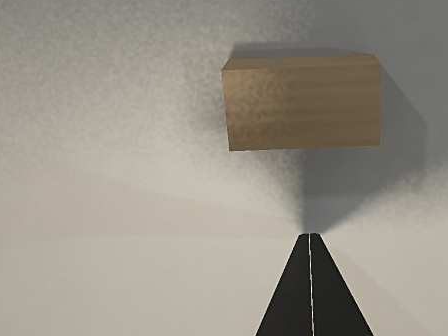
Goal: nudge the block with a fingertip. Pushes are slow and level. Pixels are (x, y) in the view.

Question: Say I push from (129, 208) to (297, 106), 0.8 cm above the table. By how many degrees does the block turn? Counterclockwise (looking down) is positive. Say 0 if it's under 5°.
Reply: 0
